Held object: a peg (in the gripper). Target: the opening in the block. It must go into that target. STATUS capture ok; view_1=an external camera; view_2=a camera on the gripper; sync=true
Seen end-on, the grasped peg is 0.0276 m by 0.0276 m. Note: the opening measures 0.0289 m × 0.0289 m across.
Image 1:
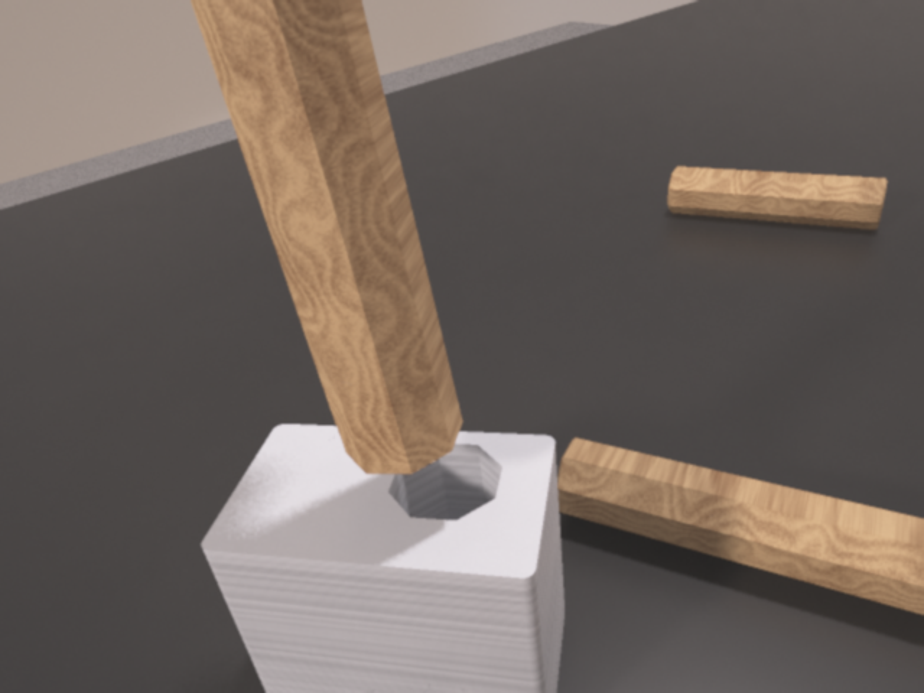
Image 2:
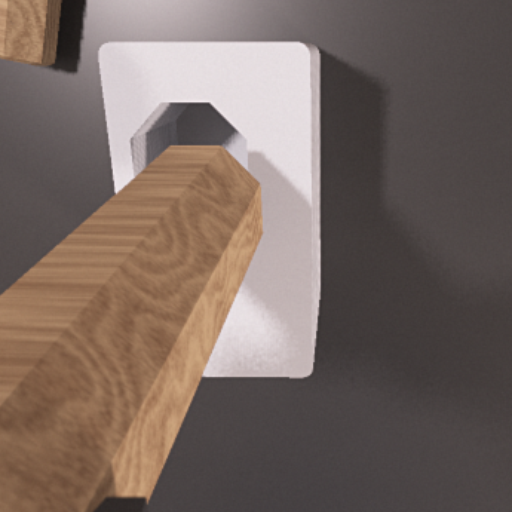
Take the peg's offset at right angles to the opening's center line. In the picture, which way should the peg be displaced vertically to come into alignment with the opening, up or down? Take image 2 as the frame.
Up

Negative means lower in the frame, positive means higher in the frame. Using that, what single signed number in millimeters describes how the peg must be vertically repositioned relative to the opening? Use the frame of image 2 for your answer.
+6.7 mm

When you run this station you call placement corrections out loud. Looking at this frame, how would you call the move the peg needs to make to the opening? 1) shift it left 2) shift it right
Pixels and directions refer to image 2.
1

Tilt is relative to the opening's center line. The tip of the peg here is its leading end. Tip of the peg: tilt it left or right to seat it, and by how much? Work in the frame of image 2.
Left by 2°

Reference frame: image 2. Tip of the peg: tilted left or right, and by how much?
Right by 2°

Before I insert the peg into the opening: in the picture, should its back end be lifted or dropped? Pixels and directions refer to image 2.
Lifted

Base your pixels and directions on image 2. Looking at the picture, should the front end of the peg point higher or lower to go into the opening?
lower
